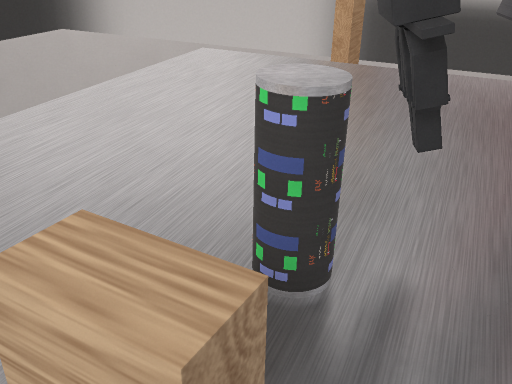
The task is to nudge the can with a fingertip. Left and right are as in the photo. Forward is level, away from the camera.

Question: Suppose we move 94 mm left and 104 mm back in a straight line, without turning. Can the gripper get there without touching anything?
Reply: No.
